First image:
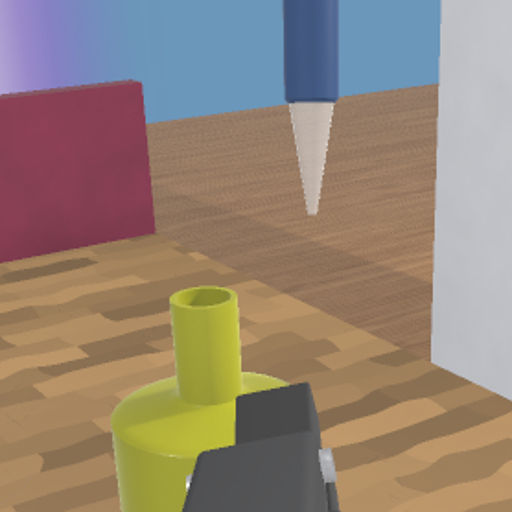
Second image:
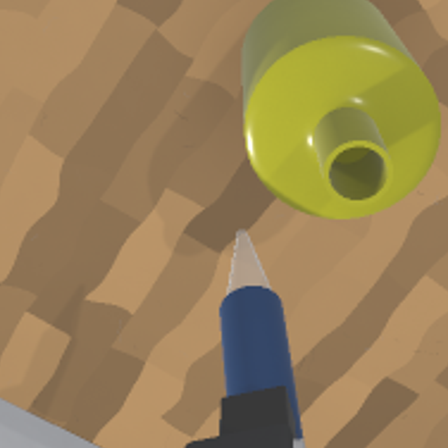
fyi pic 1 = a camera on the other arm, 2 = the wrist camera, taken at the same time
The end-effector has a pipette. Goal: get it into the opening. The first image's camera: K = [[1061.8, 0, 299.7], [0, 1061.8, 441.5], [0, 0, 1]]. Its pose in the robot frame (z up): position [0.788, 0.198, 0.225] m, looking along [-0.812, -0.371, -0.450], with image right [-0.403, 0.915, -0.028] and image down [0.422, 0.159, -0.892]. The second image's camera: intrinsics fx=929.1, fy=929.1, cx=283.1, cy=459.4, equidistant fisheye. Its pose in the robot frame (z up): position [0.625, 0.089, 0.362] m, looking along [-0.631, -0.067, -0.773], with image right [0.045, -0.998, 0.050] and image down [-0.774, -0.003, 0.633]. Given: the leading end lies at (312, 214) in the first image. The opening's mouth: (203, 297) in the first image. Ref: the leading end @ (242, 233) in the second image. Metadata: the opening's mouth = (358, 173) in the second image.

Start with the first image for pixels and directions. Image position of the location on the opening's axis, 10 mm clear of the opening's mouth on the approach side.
(201, 263)

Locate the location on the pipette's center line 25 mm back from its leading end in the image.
(311, 118)

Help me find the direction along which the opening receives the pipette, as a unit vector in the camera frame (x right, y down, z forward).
[0.03, 0.89, 0.45]

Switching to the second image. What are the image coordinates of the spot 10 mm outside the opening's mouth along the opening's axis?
(362, 187)

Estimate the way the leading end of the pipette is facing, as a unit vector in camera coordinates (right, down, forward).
[-0.10, -0.76, 0.64]

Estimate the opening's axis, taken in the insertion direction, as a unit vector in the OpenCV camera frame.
[-0.05, -0.63, 0.77]

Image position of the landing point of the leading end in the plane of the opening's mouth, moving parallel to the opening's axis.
(241, 194)

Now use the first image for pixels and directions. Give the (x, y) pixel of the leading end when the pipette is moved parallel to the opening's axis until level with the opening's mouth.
(314, 301)

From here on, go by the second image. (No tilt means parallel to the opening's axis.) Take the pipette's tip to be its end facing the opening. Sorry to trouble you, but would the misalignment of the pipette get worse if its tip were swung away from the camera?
No

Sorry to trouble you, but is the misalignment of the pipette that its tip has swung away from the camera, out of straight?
No

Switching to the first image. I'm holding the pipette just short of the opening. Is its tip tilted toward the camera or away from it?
Toward the camera.

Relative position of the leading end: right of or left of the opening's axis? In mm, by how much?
31.6 mm right
